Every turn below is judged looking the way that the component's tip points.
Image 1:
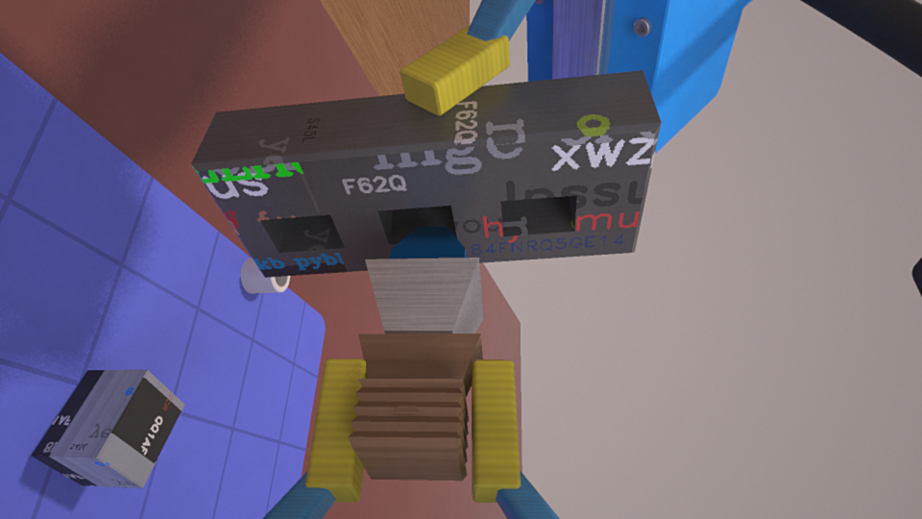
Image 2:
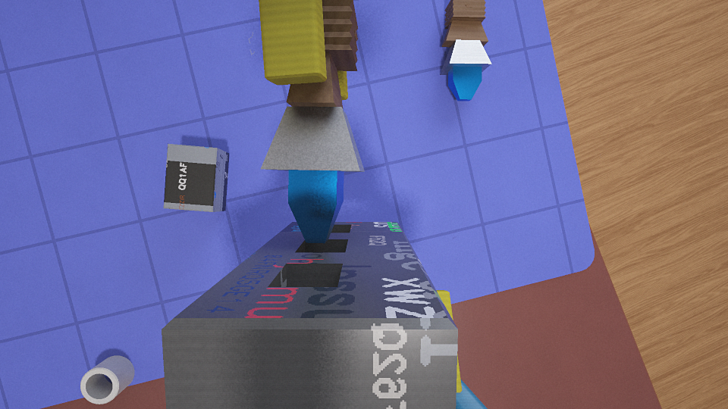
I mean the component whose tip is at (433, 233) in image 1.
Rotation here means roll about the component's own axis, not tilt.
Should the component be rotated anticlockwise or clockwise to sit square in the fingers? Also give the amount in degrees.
4 deg clockwise
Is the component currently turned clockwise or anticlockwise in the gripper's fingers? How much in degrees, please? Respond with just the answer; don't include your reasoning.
4 deg anticlockwise
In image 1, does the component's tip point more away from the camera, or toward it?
Away
